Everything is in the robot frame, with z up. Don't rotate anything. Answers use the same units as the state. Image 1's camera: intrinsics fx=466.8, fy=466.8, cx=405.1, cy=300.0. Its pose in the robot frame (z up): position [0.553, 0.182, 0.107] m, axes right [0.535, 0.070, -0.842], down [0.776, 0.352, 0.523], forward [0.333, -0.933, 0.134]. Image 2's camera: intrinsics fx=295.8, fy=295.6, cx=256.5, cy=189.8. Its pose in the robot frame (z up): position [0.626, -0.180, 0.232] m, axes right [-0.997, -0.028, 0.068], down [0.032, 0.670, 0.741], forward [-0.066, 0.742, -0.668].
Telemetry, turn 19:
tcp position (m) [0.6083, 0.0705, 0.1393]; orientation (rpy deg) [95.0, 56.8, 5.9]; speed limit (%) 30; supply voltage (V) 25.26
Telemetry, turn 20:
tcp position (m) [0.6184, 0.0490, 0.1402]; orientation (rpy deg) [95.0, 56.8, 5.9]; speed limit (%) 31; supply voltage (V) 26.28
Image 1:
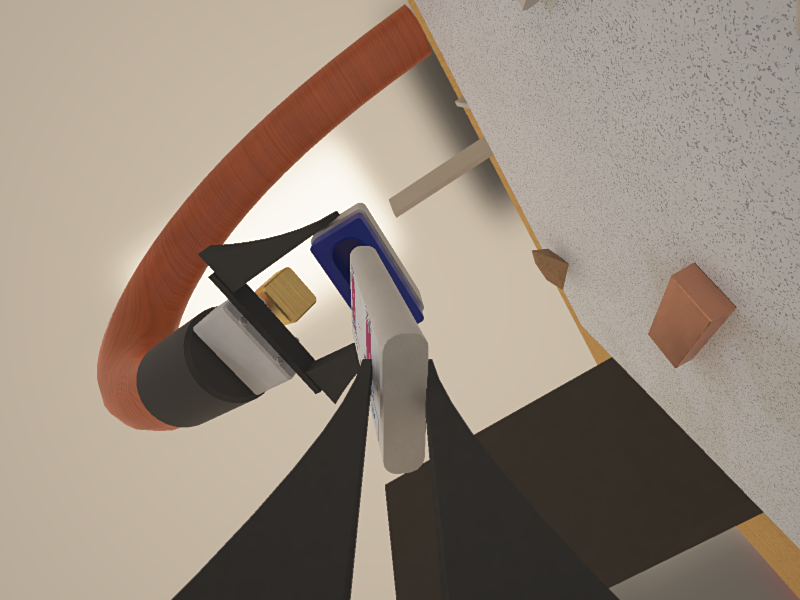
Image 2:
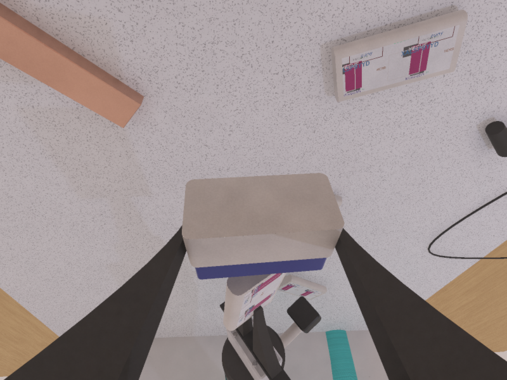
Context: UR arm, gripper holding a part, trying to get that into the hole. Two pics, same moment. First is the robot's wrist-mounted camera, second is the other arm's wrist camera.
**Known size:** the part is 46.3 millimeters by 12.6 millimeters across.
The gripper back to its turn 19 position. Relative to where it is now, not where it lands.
[-0.0101, 0.0215, -0.0009]
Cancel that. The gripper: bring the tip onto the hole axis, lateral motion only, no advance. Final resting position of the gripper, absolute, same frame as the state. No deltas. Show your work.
Now at [0.6184, 0.0490, 0.1402]
Move by [0.0030, 0.0000, -0.0004]
x: 0.6184 + 0.0030 = 0.6214
y: 0.0490 + 0.0000 = 0.0490
z: 0.1402 - 0.0004 = 0.1398
Final answer: [0.6214, 0.0490, 0.1398]
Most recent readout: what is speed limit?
31%
